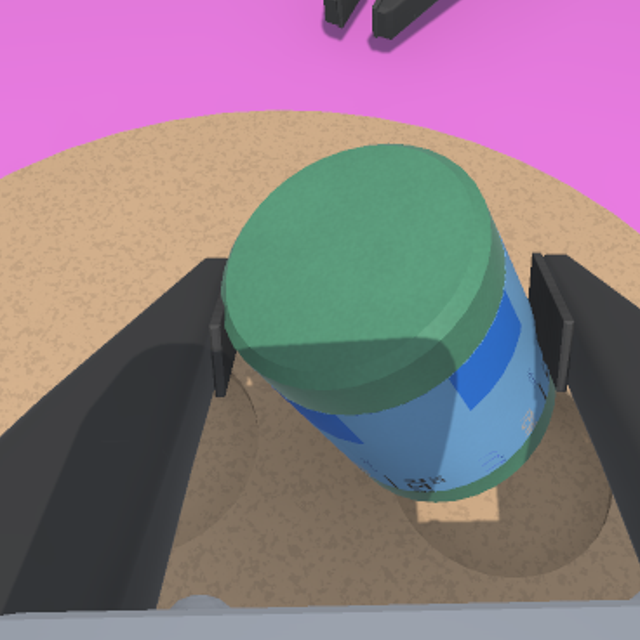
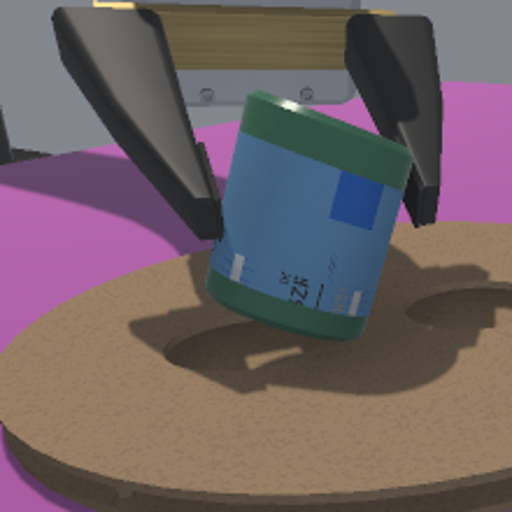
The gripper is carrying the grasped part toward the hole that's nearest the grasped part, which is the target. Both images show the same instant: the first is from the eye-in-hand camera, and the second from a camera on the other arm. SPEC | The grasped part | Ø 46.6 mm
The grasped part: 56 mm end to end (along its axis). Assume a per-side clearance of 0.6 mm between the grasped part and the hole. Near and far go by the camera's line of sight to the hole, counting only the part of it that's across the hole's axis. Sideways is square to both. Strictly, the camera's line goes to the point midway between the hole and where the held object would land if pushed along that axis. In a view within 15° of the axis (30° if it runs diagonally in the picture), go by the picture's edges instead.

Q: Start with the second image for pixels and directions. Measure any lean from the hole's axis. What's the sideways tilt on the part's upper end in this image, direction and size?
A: Right, 24°
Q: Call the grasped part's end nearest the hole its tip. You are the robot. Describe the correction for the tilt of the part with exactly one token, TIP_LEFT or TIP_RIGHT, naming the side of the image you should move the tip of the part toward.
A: TIP_RIGHT
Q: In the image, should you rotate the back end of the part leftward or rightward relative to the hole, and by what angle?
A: Leftward, 24°
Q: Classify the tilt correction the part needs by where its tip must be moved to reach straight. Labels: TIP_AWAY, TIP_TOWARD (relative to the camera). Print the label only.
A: TIP_AWAY
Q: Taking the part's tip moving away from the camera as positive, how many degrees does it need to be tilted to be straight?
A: 6°
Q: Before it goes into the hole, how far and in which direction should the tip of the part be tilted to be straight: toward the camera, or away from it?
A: 6° away from the camera
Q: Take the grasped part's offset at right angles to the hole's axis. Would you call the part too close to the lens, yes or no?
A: Yes
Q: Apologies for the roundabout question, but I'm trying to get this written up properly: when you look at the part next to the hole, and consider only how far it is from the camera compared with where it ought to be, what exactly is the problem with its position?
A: It's too close to the camera
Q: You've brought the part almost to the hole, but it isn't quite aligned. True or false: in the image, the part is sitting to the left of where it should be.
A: False
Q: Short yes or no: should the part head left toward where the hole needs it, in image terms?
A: Yes
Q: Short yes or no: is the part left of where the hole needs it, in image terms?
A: No
